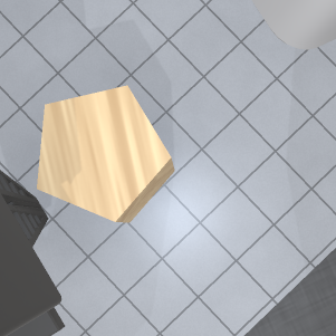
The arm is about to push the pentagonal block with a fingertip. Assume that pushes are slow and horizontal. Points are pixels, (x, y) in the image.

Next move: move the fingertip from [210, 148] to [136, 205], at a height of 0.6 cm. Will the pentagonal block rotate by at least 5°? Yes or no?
Yes

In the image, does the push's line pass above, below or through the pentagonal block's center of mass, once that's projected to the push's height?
Below it

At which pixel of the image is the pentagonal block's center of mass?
[108, 159]

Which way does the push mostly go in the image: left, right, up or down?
left
